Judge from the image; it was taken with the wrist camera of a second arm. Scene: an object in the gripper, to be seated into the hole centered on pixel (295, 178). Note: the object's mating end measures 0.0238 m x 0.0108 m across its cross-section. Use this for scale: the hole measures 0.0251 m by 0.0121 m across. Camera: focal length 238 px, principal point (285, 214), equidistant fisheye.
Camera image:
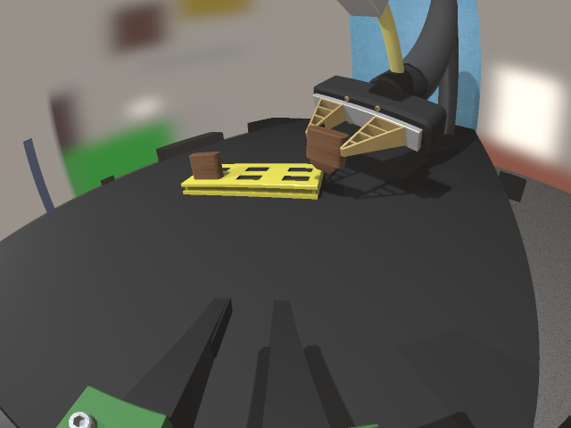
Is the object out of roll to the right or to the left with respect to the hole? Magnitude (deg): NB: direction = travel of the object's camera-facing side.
25 degrees left

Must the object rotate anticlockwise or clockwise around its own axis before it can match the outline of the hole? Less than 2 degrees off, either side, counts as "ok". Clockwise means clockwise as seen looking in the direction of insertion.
anticlockwise

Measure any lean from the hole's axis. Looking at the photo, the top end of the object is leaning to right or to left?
right

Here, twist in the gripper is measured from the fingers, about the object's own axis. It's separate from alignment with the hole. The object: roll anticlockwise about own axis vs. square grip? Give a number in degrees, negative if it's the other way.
15

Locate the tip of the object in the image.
(324, 169)

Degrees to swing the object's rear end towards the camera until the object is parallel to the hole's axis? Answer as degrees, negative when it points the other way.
-11

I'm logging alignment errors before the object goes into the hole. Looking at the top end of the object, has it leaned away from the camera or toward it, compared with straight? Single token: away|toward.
toward

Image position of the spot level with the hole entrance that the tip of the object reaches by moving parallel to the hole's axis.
(324, 182)

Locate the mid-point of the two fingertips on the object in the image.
(323, 143)

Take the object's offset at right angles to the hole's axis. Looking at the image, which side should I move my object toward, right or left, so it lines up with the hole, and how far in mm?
Left, 26 mm

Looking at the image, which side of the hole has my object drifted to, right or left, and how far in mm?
Right, 26 mm

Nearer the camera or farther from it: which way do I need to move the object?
Farther from it.

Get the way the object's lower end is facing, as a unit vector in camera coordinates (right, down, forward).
[0.01, 0.76, 0.65]

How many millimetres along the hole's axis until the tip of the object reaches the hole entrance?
12 mm

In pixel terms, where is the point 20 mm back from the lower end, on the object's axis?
(326, 148)
